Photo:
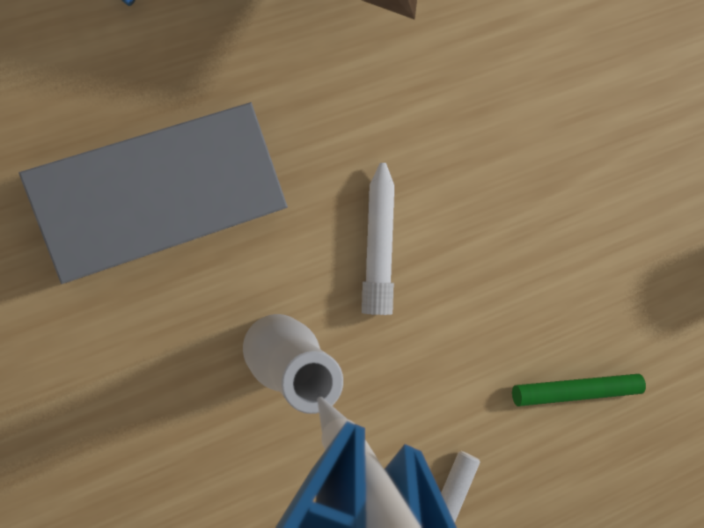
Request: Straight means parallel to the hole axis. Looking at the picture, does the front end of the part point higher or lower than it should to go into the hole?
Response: higher
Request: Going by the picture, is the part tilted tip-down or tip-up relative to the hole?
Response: tip-up
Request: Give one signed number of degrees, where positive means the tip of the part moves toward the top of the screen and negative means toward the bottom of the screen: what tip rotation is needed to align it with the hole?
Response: -5
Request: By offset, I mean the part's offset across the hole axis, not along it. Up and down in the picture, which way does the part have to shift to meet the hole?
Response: Up
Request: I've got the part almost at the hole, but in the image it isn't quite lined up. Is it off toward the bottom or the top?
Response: bottom
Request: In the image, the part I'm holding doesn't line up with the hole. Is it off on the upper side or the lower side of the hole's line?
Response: lower
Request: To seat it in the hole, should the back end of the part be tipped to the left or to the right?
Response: right
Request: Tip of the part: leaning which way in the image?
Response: Right
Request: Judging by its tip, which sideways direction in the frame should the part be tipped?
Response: Left
